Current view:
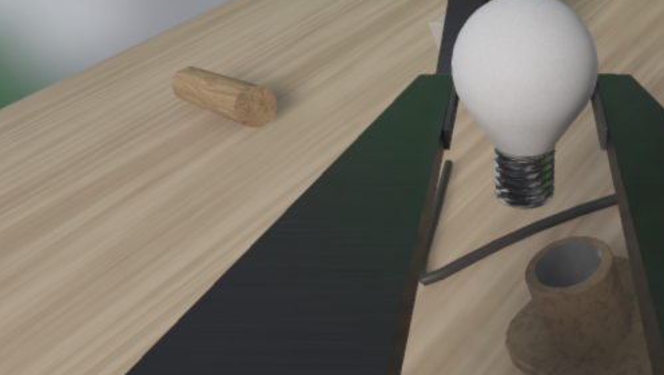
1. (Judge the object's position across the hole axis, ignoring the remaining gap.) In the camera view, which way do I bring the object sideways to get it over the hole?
To the right
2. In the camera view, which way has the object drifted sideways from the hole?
To the left
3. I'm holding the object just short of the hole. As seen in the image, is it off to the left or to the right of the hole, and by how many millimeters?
To the left, 3.8 mm
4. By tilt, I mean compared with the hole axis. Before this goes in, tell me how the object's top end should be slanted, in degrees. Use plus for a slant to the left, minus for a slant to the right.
+17°
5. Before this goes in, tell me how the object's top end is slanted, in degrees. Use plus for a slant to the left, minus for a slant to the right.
-17°
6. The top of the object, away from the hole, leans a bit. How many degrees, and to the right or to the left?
17° to the right
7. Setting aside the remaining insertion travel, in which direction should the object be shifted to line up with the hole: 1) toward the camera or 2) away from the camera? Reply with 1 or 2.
1
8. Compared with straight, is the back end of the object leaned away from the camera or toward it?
Toward the camera
